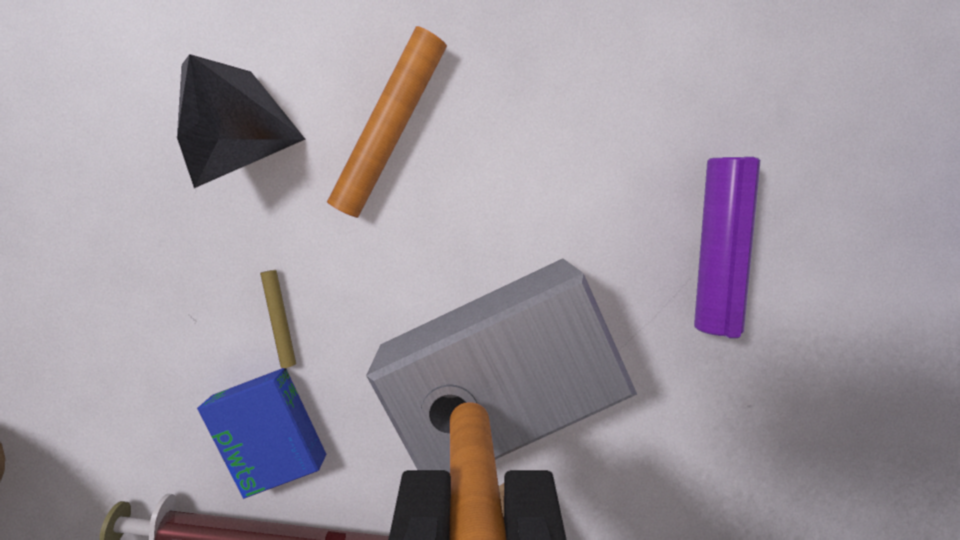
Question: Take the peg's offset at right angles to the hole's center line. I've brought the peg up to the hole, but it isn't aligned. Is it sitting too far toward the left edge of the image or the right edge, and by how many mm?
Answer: The right edge, 5.5 mm

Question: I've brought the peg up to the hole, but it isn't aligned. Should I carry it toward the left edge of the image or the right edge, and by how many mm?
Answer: The left edge, 5.5 mm

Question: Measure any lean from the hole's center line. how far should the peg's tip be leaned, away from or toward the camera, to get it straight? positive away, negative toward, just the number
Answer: +2.5°

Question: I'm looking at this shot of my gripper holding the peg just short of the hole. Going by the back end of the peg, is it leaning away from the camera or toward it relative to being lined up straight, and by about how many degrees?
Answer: Away from the camera, 2.5°
